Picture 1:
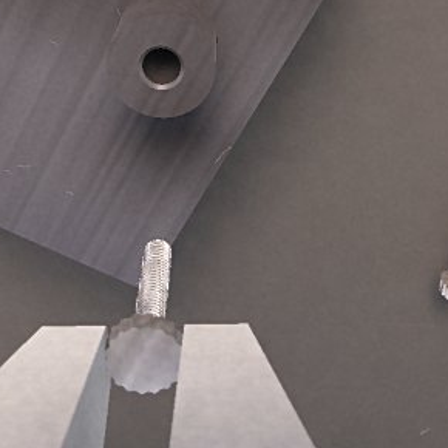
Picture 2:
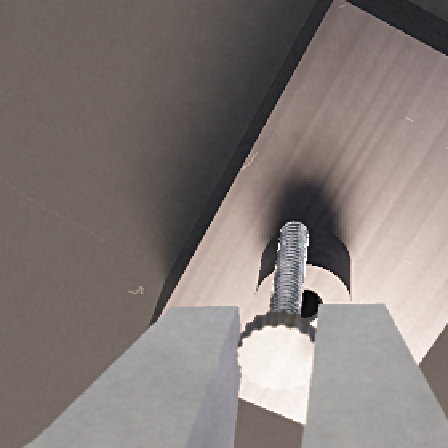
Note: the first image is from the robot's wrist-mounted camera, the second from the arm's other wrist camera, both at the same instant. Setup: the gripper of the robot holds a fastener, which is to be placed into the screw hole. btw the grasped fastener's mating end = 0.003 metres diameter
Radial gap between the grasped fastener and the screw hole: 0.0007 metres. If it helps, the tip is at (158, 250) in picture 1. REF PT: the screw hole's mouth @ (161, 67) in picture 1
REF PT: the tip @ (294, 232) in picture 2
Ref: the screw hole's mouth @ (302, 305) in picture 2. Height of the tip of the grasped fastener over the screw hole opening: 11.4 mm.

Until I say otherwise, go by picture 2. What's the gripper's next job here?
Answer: Tilt the fastener's tail end 4° nearer to the camera, pivoting on its tip. Move the fastener 2 mm to the right and 17 mm further from the camera. Then push it straight in.
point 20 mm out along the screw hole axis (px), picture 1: (146, 145)
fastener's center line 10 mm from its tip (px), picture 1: (152, 299)
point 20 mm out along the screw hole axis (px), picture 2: (293, 413)
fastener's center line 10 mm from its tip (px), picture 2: (287, 289)
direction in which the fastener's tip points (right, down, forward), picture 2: [-0.02, -0.47, 0.88]
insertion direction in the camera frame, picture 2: [-0.03, -0.41, 0.91]
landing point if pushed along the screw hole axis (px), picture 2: (300, 185)
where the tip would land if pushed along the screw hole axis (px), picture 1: (164, 199)
